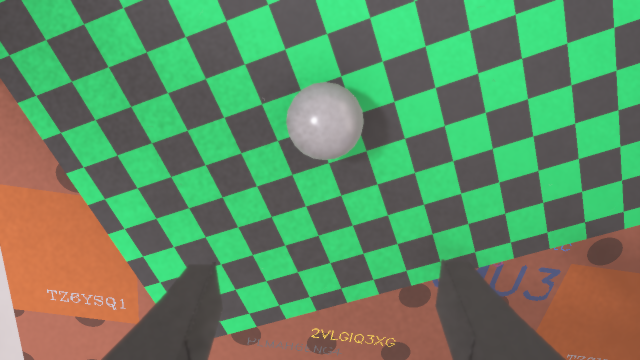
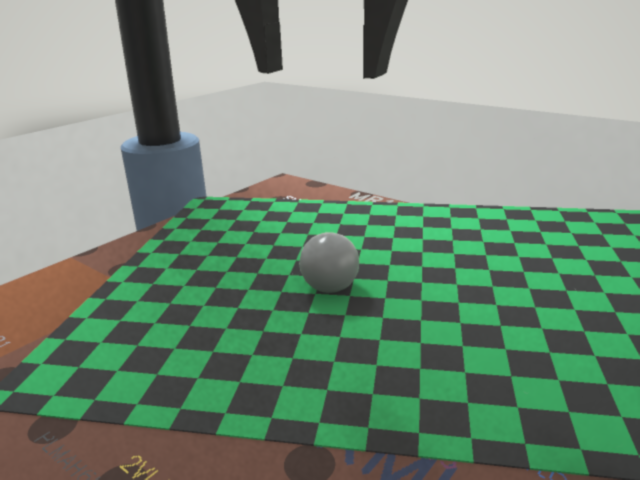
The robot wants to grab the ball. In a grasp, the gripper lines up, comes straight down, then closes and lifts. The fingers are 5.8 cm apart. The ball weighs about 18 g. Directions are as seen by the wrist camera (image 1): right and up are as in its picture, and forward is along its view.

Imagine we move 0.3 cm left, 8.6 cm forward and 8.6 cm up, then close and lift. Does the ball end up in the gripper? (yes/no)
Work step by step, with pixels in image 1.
Open fingertips: [256, 54] and [381, 52]
Their height above the table: 2.2 cm
Way in: clear.
Between the pads: nothing. They close 0.7 cm to the side of it.
Answer: no

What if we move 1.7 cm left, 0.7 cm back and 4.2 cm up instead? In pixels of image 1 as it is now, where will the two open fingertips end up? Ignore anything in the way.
[143, 123] and [375, 119]

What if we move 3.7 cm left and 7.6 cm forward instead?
[174, 243] and [305, 242]

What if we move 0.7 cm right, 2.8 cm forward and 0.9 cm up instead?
[259, 237] and [435, 235]

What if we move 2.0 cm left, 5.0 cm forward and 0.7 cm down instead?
[196, 272] and [348, 270]

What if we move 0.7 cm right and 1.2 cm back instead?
[238, 297] and [482, 295]

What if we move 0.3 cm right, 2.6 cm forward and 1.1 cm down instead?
[247, 300] and [425, 298]
